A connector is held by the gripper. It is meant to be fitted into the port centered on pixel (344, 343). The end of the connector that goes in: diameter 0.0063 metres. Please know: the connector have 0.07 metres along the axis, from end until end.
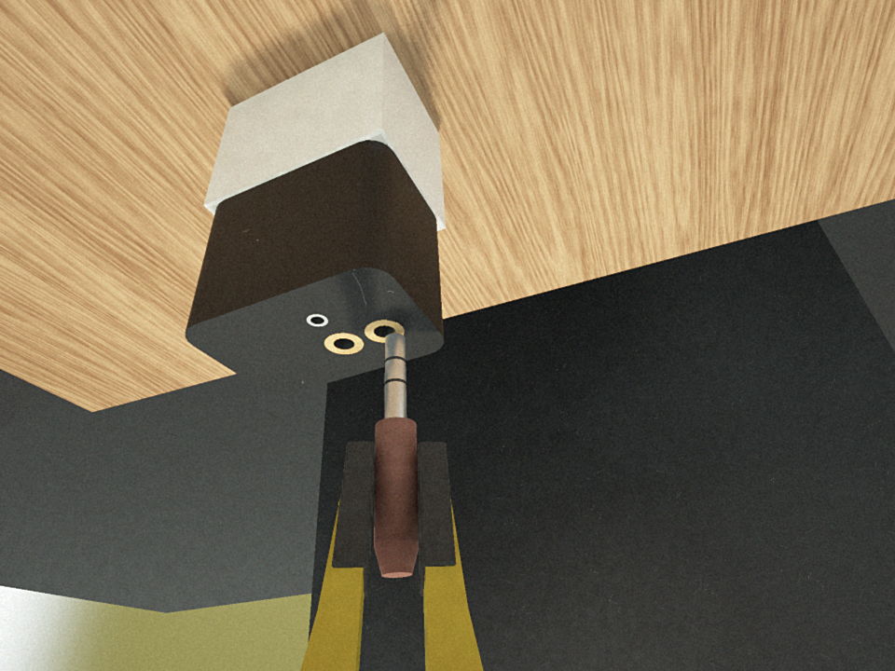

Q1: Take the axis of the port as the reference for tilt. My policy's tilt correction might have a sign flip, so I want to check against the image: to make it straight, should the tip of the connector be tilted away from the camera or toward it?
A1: The tip should be tilted away from the camera.
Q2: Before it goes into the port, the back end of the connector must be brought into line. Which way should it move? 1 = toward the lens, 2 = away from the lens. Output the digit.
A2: 1
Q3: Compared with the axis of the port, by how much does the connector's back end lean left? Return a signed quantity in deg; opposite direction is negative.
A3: 0
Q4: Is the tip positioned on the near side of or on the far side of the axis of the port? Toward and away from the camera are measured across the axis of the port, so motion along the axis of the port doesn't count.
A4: Near side
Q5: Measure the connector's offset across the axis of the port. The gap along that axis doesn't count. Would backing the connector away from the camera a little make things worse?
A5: No
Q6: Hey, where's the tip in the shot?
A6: (395, 336)
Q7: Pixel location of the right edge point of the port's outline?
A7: (354, 344)
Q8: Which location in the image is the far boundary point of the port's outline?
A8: (344, 349)
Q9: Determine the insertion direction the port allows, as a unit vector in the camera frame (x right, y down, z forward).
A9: [-0.05, -0.83, 0.56]
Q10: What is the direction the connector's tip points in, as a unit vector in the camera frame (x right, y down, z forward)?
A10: [-0.06, -0.85, 0.53]
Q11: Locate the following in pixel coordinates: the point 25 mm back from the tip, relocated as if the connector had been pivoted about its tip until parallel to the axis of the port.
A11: (395, 407)
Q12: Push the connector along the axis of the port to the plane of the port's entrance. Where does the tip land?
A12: (395, 329)
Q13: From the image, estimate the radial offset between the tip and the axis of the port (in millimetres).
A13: 18.4
